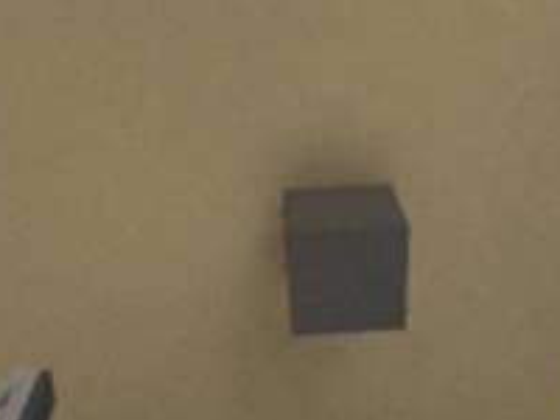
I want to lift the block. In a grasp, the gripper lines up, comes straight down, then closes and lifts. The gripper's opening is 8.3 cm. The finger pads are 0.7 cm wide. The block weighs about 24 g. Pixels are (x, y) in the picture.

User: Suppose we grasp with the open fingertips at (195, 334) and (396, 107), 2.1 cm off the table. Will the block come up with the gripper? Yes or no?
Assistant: No
